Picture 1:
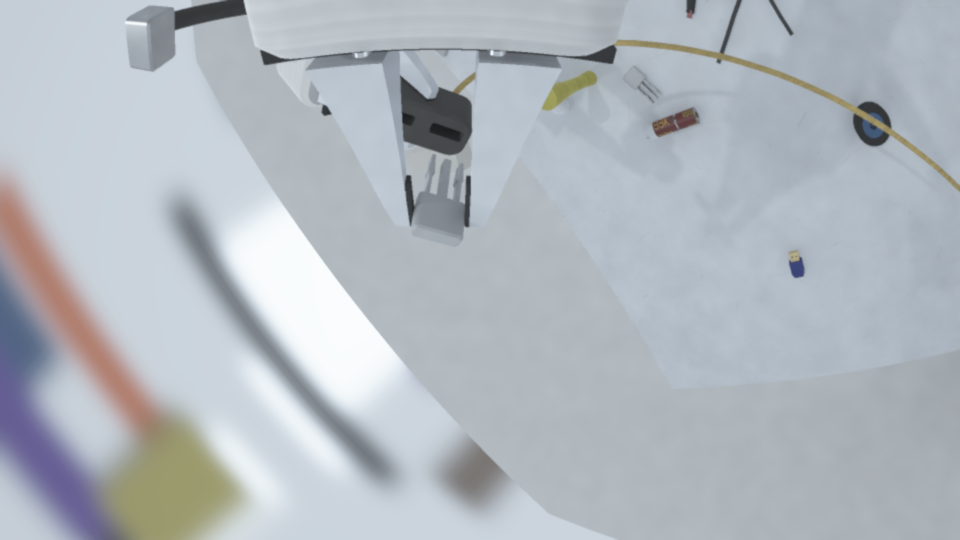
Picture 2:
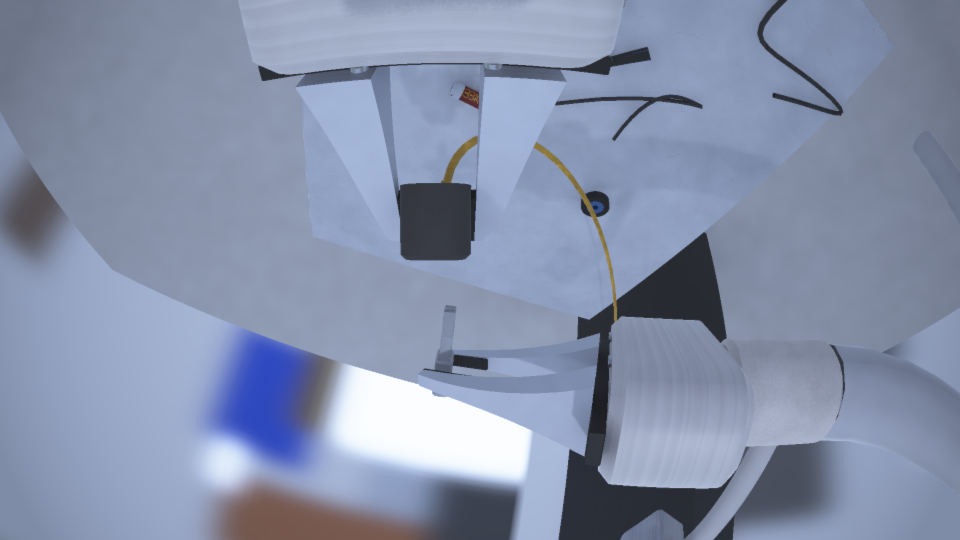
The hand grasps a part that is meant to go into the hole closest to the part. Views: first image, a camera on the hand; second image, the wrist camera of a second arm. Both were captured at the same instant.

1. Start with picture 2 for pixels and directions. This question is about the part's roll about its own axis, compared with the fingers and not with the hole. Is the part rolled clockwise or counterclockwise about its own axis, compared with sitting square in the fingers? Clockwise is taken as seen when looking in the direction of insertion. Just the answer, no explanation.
Clockwise

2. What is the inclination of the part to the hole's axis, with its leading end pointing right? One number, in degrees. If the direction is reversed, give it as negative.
7

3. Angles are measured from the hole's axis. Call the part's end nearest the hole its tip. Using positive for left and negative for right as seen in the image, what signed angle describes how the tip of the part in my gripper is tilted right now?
-7°

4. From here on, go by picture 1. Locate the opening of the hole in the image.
[446, 132]

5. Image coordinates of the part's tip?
[446, 162]

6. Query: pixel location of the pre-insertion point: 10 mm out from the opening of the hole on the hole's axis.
[445, 143]

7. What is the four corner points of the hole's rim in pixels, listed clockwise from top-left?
[432, 122], [464, 133], [459, 142], [428, 131]

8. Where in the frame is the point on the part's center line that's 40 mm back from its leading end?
[437, 231]

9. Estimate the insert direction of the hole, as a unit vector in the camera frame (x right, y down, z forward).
[-0.02, -0.82, 0.58]

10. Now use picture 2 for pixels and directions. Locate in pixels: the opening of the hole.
[446, 250]

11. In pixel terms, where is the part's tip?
[450, 308]

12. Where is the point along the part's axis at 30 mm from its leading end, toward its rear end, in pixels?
[443, 365]

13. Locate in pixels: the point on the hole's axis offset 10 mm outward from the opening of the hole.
[446, 271]

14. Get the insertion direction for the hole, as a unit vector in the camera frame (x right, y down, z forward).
[0.01, -0.99, -0.13]

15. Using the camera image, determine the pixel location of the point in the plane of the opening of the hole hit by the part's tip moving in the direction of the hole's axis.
[450, 250]

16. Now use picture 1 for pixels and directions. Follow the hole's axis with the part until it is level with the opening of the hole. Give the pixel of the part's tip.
[448, 130]
